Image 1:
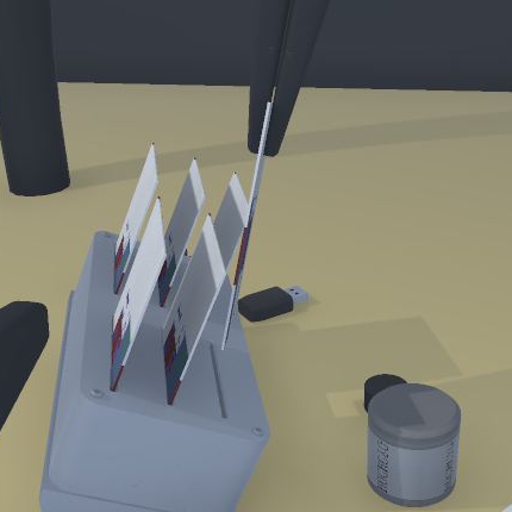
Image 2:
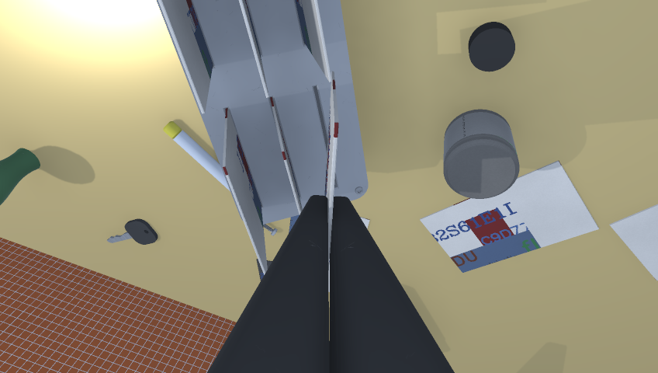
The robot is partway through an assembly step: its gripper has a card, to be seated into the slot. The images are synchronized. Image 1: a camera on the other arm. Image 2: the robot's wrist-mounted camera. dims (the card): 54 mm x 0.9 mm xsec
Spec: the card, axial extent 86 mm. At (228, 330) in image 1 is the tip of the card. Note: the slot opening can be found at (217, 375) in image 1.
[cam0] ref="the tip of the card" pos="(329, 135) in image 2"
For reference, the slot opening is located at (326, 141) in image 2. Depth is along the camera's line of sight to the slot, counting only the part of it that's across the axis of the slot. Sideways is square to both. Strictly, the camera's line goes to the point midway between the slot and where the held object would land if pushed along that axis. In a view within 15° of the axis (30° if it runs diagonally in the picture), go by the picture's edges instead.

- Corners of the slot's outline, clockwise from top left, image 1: (209, 340), (212, 341), (227, 416), (222, 415)
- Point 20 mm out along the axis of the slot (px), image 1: (236, 331)
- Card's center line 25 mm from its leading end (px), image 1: (240, 267)
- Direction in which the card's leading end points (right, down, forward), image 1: [-0.20, 0.95, 0.22]
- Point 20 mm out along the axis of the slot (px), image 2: (335, 161)
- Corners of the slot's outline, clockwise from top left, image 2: (313, 88), (317, 87), (337, 186), (334, 187)
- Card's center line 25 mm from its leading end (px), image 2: (329, 154)
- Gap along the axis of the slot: 0.0150 m
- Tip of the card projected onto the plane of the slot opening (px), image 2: (322, 122)
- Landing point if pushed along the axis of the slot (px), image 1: (215, 362)

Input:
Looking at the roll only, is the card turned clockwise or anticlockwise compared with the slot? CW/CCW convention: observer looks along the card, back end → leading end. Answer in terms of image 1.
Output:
Clockwise

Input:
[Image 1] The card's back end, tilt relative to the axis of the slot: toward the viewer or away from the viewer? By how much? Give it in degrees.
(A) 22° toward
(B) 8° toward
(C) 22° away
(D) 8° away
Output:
D

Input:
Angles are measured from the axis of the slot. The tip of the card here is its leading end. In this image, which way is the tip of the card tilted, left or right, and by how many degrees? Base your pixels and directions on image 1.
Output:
Right, 12 degrees

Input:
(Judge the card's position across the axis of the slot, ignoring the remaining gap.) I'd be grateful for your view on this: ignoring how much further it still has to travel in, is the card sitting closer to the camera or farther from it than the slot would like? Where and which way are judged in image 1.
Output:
farther

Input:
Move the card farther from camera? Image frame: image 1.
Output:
No

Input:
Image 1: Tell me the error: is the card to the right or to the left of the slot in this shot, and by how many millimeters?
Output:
To the left, 2.9 millimeters

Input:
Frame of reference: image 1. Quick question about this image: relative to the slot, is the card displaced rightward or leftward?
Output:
It's displaced leftward.
